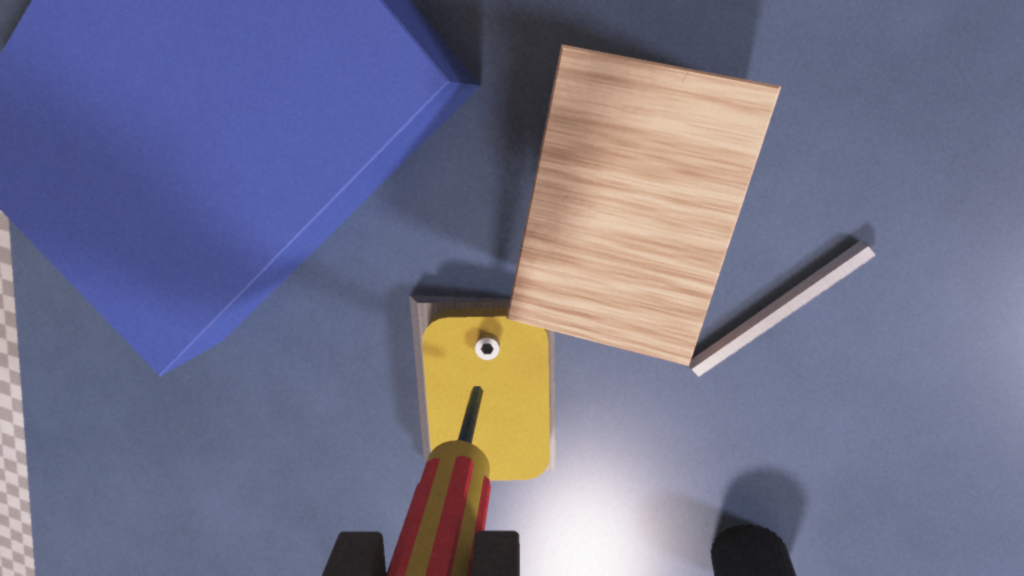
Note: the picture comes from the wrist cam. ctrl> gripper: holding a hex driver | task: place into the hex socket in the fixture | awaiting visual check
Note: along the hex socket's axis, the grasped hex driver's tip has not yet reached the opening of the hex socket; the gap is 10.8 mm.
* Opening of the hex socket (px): (487, 348)
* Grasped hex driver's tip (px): (477, 390)
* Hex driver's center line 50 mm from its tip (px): (452, 493)
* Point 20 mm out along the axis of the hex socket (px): (482, 376)
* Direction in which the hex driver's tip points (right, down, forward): [0.06, -0.30, 0.95]
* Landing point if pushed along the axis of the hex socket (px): (480, 375)
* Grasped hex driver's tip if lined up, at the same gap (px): (484, 362)

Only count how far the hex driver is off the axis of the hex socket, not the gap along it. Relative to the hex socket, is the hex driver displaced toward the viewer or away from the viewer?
Away from the viewer

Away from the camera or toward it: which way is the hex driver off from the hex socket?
away

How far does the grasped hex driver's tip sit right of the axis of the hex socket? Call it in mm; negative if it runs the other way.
-1

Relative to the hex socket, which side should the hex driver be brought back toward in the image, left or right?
Right

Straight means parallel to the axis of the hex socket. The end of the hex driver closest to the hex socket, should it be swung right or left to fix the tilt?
It should be swung left.

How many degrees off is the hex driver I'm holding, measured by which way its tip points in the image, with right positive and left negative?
2°
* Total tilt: 2 degrees
